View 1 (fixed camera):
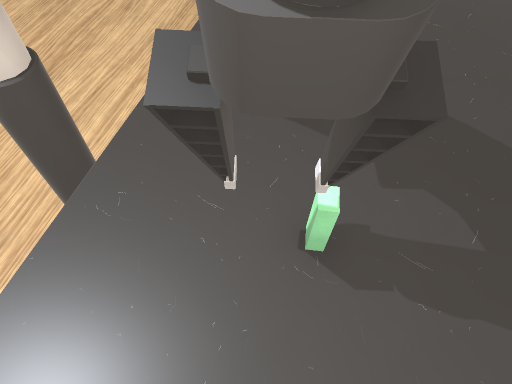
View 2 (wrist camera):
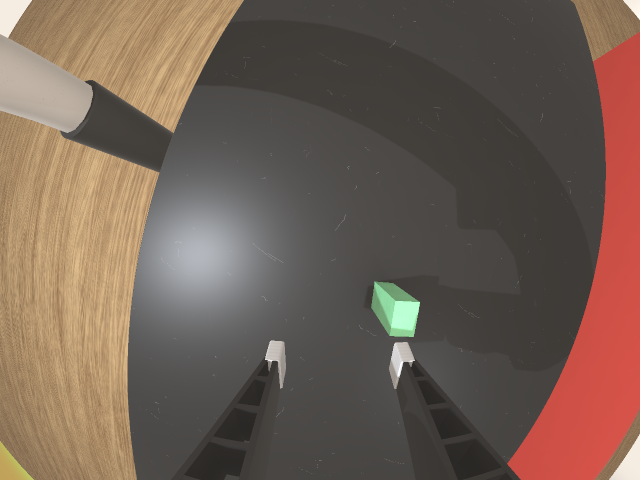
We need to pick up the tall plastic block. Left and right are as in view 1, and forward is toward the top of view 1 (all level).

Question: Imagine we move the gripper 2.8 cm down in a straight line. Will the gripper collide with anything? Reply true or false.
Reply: false
